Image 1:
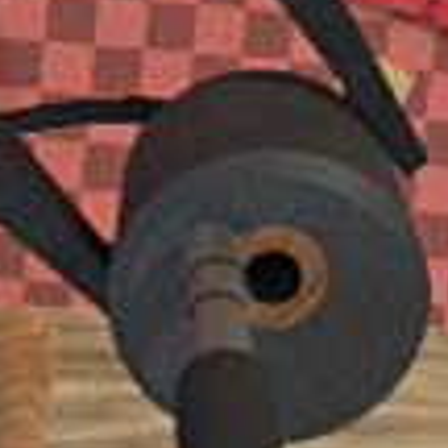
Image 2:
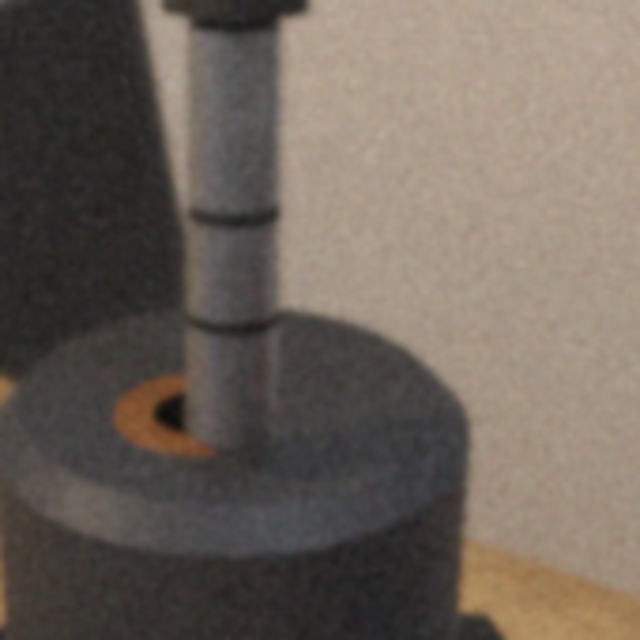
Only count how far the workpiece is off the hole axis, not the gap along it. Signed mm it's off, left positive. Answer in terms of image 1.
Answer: 6.6 mm
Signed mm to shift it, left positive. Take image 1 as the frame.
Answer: -6.6 mm
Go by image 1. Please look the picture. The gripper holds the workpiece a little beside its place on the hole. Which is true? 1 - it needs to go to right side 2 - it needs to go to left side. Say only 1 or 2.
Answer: 1
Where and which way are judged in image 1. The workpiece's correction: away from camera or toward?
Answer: Away from the camera.
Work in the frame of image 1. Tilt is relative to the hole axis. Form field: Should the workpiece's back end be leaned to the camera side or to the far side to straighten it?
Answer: The back end should be leaned 4° to the camera side.
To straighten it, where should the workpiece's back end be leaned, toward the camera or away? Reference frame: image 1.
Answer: It should be leaned toward the camera.
